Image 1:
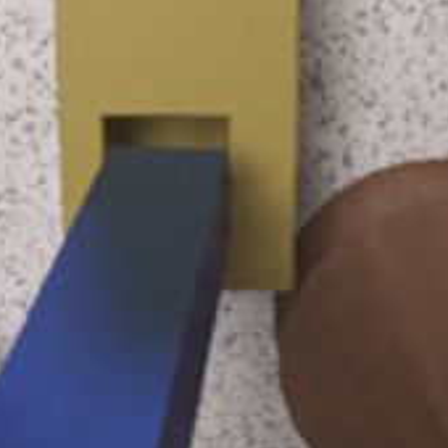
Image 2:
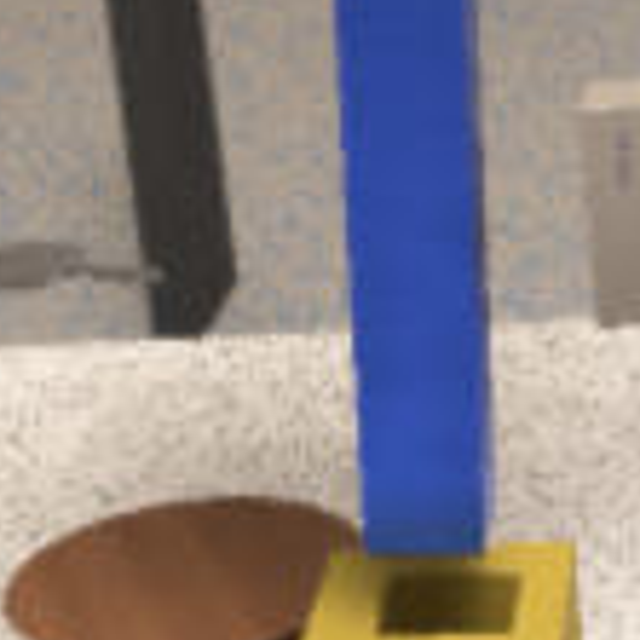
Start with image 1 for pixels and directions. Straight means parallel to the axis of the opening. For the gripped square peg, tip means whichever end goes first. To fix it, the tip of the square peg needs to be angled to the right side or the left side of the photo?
It needs to be angled to the left side.
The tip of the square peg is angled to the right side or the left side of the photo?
It is angled to the right side.
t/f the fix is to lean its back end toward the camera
true
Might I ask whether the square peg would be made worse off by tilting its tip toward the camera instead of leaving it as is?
Yes
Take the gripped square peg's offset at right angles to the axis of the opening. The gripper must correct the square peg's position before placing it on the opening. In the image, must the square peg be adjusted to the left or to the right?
To the left
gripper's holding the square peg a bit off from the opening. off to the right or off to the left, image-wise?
to the right
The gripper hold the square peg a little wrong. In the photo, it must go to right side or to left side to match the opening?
Left side
